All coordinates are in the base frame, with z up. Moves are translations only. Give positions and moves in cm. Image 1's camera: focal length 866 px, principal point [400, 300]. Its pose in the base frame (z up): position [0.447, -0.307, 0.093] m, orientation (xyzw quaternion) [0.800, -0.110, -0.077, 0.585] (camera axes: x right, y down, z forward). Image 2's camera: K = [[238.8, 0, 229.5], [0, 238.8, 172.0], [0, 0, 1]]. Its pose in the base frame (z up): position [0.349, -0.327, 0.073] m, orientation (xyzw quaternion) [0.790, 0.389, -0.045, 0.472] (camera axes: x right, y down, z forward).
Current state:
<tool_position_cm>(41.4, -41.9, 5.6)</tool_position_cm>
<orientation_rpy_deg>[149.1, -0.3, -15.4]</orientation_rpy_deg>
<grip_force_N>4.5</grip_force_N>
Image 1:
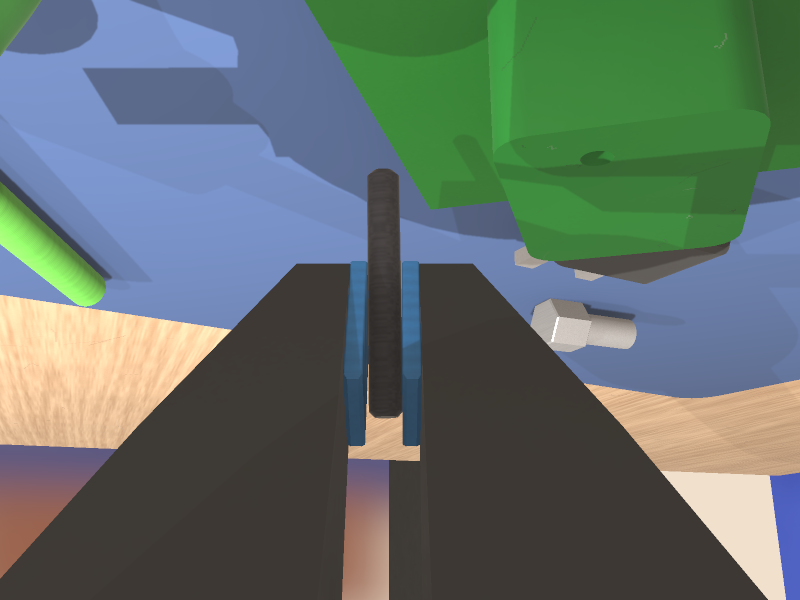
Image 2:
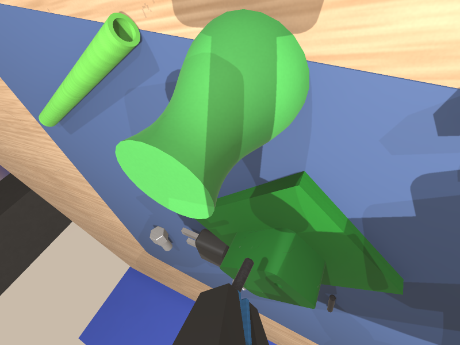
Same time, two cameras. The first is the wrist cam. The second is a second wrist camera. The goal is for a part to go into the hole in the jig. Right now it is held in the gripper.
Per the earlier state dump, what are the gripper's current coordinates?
(41.4, -41.9, 5.6)

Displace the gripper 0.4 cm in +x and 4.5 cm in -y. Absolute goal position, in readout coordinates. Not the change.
(41.8, -46.4, 5.6)

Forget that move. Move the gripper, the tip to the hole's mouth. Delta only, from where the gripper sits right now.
(3.0, -1.0, -0.3)
